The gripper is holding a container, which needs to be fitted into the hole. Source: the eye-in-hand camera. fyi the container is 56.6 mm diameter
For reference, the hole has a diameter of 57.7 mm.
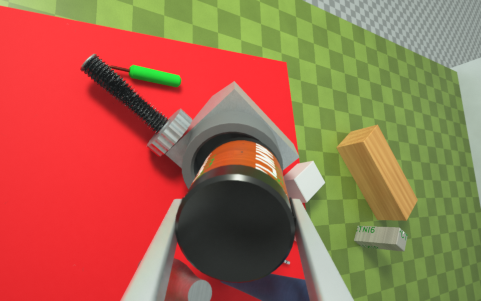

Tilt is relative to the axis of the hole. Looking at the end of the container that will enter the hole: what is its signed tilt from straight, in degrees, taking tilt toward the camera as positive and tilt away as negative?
-10°

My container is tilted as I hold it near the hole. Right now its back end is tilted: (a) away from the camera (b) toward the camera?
b

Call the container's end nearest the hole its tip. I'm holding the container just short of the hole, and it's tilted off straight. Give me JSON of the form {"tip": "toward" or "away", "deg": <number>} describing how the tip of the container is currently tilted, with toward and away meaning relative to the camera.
{"tip": "away", "deg": 10}

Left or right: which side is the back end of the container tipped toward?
Left

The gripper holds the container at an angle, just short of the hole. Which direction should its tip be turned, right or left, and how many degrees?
Left, 4 degrees

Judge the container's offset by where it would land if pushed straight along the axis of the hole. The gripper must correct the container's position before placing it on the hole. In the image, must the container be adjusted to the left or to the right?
To the left

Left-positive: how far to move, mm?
7.1 mm

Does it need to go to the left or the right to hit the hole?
left
